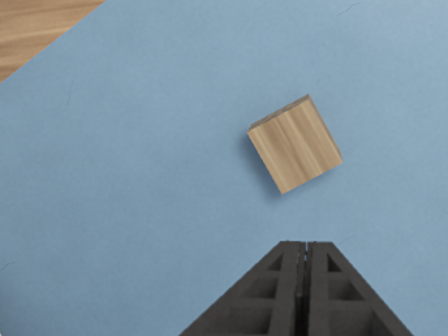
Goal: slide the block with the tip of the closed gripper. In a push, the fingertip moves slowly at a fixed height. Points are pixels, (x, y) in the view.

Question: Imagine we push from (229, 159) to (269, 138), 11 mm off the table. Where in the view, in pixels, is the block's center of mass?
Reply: (295, 142)

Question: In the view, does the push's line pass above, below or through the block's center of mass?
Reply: Above it

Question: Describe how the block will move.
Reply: It slides, and turns clockwise by about 30° (seen from above).
